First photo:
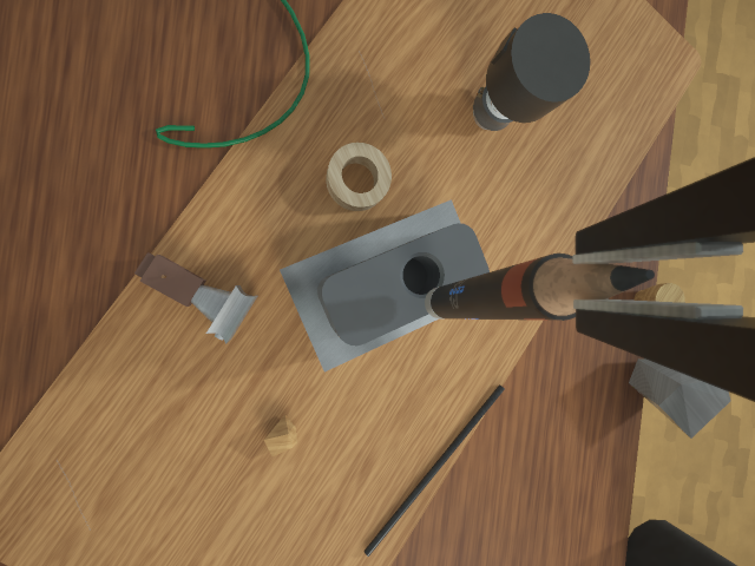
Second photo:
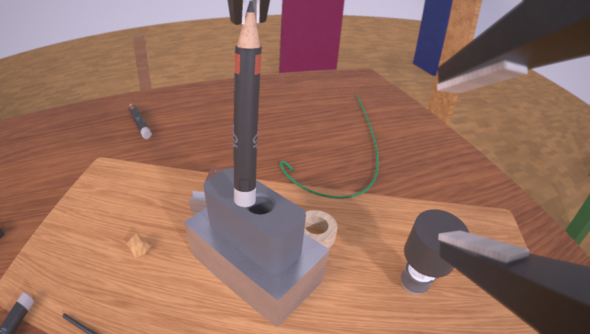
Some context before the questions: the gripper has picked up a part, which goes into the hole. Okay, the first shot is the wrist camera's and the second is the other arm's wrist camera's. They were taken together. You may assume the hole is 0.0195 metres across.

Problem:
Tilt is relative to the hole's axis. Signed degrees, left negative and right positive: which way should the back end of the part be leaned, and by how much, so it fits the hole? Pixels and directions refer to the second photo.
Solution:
-2°
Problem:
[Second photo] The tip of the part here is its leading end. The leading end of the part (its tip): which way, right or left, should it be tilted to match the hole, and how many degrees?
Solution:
Right, 2°
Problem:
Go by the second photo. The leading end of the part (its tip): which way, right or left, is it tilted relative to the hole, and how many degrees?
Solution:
Left, 2°
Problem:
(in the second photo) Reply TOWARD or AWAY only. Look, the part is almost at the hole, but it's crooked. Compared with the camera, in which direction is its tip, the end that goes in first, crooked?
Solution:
TOWARD
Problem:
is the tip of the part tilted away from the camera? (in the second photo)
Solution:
no
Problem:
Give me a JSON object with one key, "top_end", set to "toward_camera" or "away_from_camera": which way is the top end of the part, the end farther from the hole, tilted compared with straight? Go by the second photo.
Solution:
{"top_end": "away_from_camera"}
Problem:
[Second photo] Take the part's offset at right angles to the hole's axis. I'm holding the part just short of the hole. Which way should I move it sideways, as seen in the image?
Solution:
Right.
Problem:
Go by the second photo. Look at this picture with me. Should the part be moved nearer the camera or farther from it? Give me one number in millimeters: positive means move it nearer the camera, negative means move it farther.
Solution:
-9.2 mm
